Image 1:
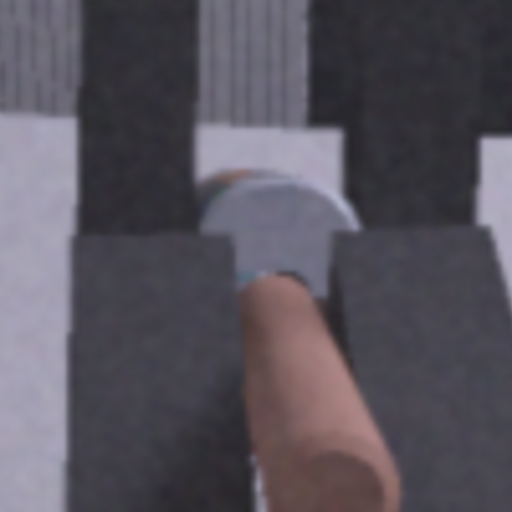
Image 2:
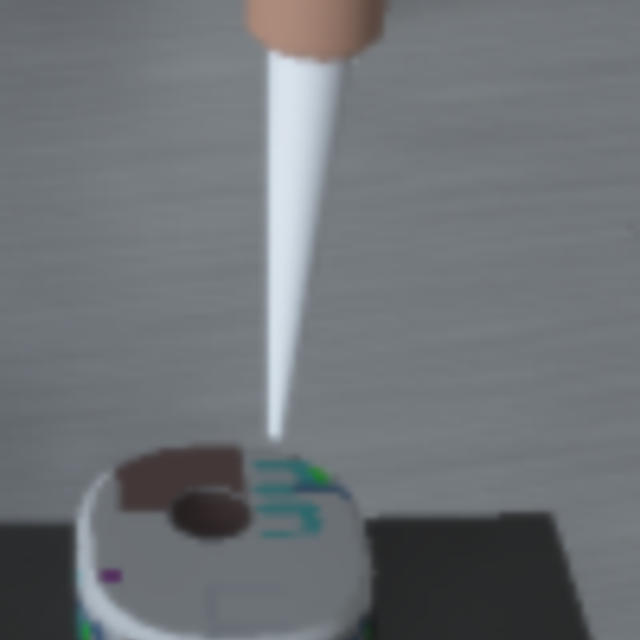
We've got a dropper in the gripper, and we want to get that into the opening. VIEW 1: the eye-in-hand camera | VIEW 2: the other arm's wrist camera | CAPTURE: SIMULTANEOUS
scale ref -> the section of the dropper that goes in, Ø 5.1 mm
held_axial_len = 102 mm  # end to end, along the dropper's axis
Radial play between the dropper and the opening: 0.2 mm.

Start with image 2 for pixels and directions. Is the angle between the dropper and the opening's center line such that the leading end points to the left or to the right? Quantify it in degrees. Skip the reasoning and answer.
1.3° left
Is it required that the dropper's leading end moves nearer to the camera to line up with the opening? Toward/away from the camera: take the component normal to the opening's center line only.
No
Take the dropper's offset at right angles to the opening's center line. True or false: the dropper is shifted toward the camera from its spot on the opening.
True
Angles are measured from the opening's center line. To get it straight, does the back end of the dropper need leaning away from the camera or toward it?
Toward the camera
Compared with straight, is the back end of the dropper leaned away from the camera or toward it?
Away from the camera
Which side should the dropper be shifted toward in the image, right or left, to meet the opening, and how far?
Left, 3.8 mm
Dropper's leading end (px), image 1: (259,278)
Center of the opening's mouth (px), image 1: (285,295)
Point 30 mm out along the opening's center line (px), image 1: (312,320)
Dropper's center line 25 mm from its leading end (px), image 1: (271,312)
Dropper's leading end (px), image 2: (276,433)
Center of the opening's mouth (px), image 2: (210,513)
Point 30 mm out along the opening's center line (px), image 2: (232,113)
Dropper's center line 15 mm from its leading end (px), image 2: (296,223)
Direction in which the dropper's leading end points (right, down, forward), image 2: [-0.03, 0.92, 0.38]
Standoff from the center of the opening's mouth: 8.3 mm
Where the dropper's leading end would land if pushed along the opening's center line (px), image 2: (268,536)
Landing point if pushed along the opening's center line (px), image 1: (254,273)
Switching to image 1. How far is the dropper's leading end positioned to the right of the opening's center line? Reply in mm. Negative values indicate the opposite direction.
-3.5
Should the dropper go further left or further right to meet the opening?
right
